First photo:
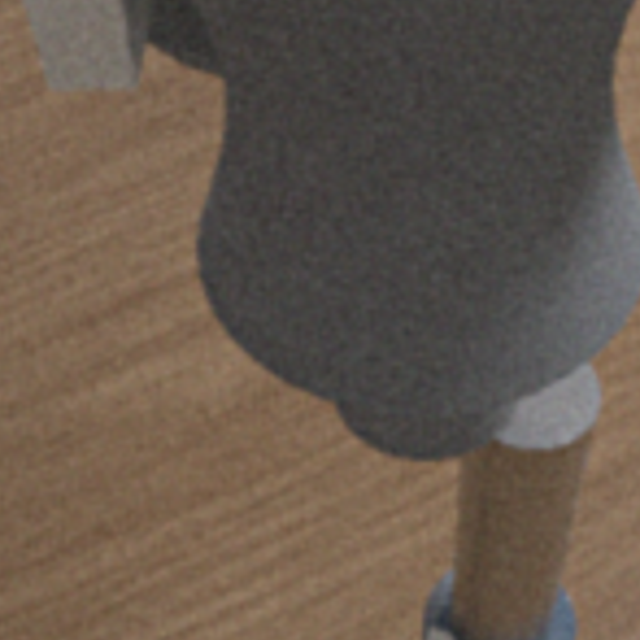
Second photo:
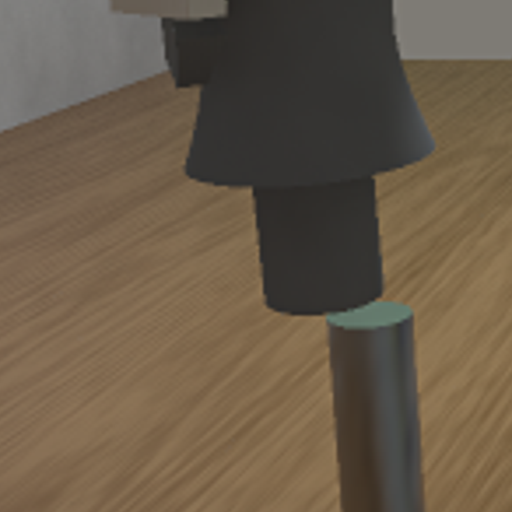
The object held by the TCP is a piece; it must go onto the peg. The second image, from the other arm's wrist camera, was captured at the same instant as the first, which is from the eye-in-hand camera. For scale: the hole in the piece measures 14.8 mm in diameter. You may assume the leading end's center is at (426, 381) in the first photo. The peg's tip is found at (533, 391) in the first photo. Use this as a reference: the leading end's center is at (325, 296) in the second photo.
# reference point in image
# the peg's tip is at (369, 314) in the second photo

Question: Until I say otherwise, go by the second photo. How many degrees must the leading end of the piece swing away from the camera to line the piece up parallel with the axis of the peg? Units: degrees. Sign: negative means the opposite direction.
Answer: -1
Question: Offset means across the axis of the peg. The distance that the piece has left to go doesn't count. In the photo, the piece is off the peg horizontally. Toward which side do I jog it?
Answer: The right side
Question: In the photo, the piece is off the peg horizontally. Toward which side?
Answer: The left side
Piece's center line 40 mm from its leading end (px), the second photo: (299, 42)
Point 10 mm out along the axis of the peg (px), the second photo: (365, 254)
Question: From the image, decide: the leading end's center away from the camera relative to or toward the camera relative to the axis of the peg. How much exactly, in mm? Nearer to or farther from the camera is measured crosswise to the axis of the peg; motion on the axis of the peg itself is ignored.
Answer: Toward, 9.3 mm
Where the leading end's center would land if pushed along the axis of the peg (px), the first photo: (425, 418)
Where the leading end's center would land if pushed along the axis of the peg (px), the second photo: (327, 335)
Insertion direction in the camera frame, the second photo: [0.05, 0.98, 0.18]
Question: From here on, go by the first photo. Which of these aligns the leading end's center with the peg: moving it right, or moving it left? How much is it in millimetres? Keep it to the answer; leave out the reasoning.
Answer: Right, 10.7 mm
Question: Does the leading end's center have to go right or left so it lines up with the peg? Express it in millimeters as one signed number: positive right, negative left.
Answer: 10.7
